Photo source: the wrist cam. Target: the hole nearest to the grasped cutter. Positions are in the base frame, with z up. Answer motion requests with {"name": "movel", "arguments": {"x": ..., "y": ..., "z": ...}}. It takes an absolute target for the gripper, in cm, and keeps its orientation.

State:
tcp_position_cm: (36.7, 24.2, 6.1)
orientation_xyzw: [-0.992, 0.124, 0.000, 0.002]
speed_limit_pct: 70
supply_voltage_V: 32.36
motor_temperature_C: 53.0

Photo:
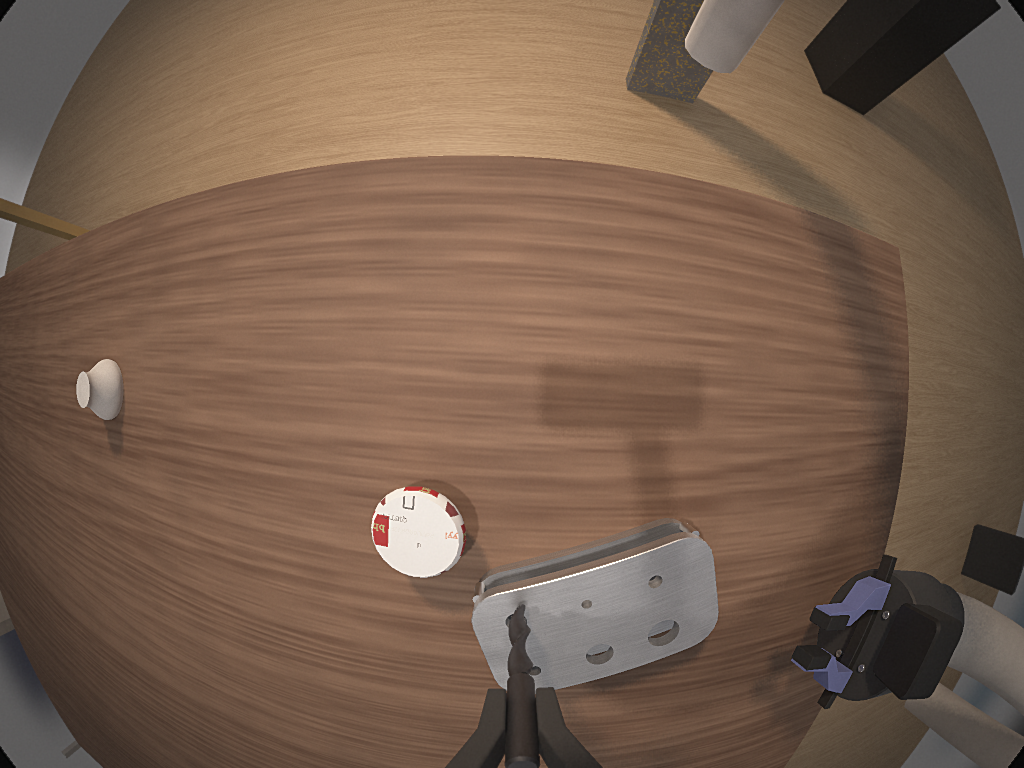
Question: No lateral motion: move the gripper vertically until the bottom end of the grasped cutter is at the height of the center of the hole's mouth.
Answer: {"name": "movel", "arguments": {"x": 36.7, "y": 24.2, "z": 5.7}}
